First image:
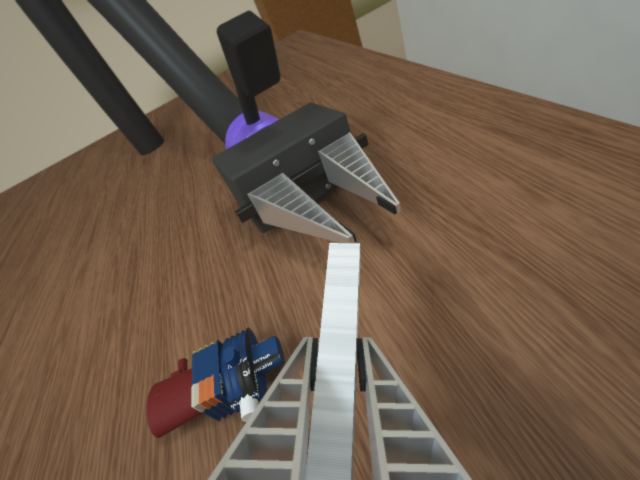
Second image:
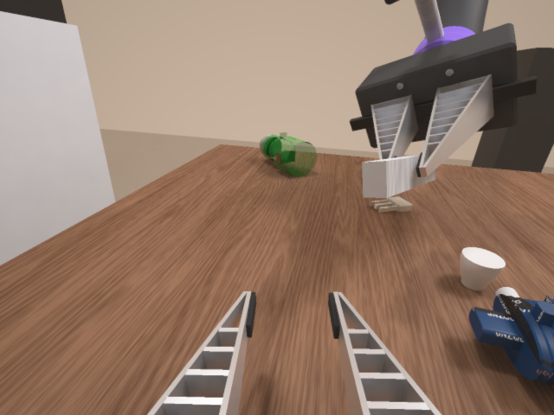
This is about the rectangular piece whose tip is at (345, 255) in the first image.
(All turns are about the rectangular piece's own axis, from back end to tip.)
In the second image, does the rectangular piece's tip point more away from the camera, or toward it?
toward
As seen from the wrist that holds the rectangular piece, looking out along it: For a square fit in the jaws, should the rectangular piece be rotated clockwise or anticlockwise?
clockwise
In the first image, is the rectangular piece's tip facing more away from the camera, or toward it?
away
